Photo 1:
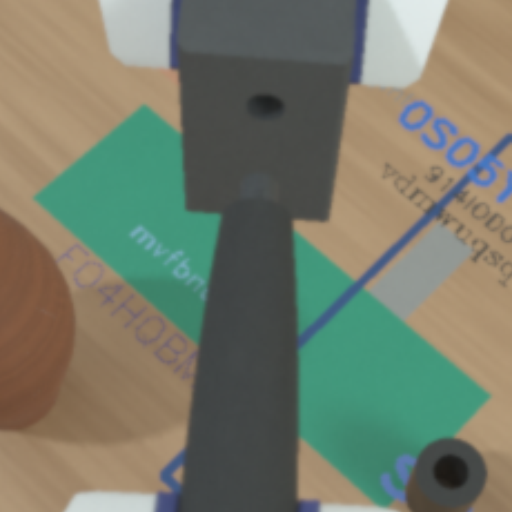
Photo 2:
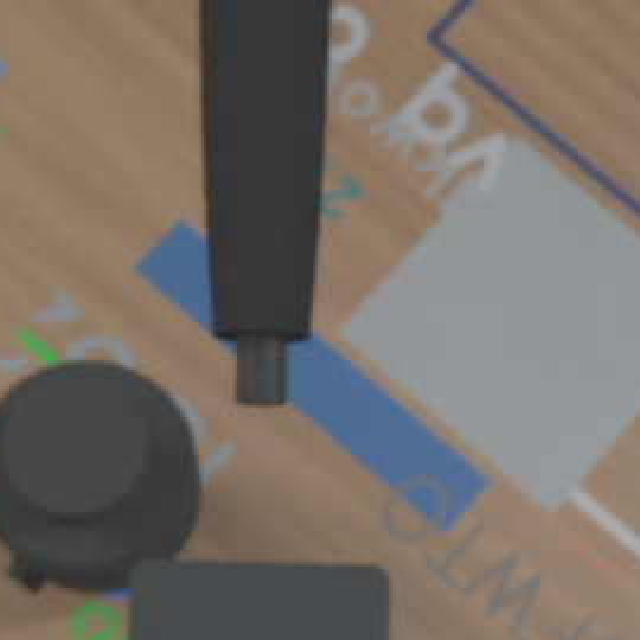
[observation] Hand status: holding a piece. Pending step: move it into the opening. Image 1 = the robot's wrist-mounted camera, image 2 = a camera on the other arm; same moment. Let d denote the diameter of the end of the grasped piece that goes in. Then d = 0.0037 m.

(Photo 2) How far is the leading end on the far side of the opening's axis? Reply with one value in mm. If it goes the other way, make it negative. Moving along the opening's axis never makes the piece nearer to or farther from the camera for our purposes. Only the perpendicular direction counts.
-2.6
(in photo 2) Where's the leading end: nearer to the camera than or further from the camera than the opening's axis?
Nearer
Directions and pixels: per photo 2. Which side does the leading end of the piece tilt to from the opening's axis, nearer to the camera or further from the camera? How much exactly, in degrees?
Further, 6.5°
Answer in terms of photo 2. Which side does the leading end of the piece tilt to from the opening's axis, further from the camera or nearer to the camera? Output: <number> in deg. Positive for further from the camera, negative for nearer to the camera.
6.5
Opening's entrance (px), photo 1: [265, 107]
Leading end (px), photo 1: [259, 185]
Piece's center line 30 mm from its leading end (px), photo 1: [241, 455]
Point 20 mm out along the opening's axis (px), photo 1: [252, 271]
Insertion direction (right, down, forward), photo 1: [0.04, -0.90, 0.43]
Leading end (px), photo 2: [260, 403]
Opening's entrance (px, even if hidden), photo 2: [257, 570]
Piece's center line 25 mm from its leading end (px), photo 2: [264, 50]
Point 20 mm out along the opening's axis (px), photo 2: [264, 302]
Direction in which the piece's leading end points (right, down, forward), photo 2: [-0.01, 1.00, 0.04]
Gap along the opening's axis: 11.8 mm
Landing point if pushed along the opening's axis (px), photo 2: [257, 567]
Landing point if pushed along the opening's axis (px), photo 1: [266, 90]
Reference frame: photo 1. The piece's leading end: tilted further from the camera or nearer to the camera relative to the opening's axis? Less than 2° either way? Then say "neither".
Further
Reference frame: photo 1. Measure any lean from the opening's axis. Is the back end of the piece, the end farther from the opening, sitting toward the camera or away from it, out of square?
Toward the camera
